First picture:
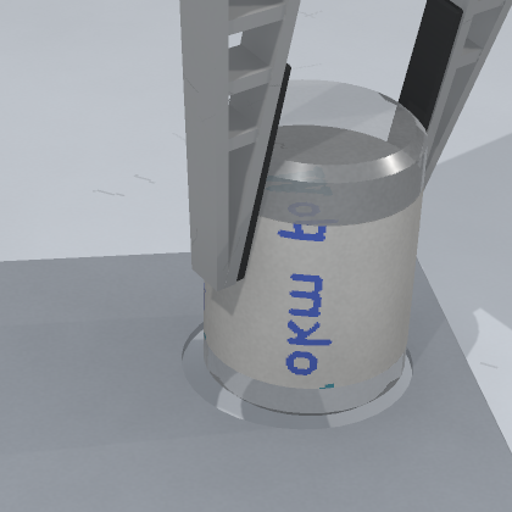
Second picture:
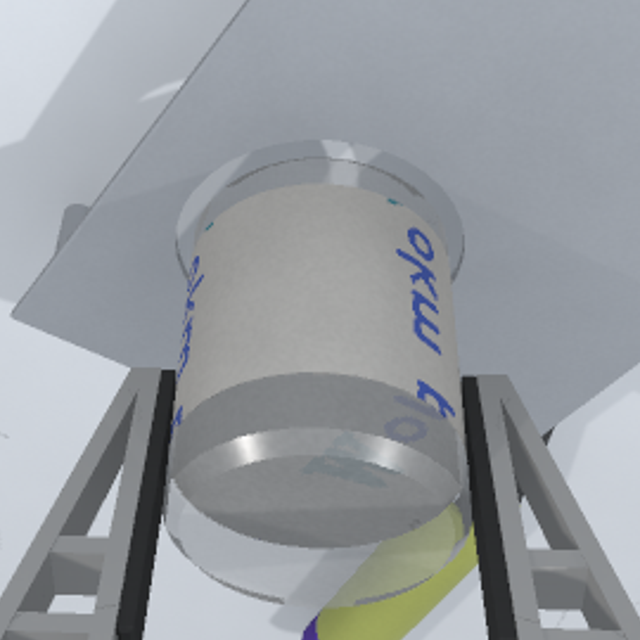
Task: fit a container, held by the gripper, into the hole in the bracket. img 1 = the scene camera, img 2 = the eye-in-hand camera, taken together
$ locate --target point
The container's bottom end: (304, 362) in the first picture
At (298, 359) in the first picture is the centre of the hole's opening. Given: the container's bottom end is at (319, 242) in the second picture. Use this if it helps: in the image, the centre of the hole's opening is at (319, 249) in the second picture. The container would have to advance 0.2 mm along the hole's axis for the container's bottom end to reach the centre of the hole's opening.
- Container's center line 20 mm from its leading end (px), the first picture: (310, 264)
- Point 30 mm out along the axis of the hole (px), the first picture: (306, 209)
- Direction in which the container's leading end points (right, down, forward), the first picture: [-0.09, 0.84, 0.54]
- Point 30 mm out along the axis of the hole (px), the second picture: (317, 424)
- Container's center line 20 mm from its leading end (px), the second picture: (318, 353)
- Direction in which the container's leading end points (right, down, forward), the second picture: [0.05, -0.67, 0.74]
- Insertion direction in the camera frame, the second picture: [0.05, -0.67, 0.74]
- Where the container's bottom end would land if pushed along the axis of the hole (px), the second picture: (319, 241)
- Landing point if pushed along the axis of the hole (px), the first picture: (304, 363)
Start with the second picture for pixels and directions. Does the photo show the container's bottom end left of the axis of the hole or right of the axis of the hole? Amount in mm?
0 mm
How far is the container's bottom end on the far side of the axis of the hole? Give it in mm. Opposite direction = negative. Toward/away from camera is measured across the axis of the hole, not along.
-2
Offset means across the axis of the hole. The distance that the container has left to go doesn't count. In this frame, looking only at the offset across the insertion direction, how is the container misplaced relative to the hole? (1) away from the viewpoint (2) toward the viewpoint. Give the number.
2
